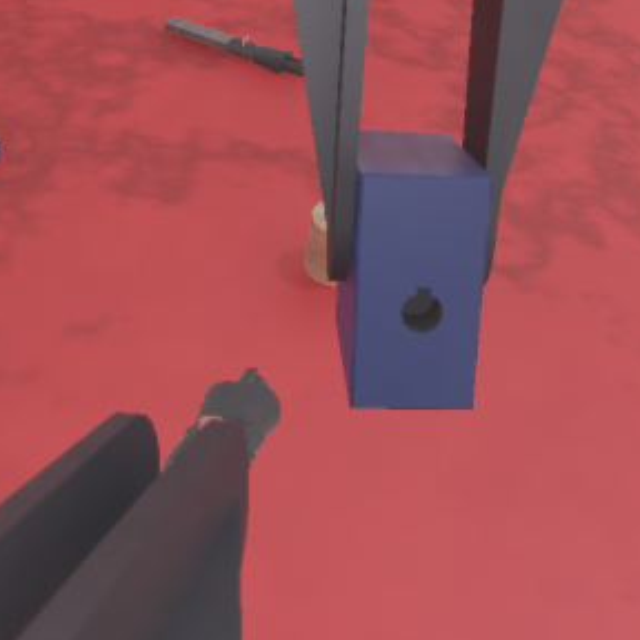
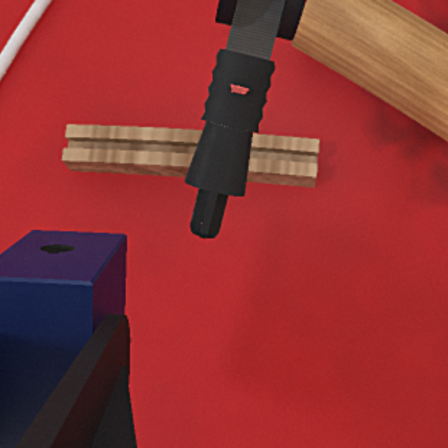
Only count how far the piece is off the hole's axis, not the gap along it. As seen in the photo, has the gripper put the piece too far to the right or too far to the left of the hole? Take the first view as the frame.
It has put it too far to the left.

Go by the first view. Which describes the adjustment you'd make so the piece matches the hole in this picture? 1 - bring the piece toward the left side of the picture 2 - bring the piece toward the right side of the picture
2

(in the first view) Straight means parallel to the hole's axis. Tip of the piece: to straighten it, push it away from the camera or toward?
Toward

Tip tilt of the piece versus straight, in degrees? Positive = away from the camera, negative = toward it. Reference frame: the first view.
+5°

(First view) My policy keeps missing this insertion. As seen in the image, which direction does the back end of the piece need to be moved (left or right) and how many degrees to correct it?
Right, 9 degrees

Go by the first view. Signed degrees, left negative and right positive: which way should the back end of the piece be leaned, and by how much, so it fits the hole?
+9°

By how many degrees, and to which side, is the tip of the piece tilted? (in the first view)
9° to the right

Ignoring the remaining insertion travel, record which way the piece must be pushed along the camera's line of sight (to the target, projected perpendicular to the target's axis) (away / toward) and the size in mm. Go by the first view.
Toward, 7.2 mm

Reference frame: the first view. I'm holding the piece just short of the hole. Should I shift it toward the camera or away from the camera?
I should shift it toward the camera.
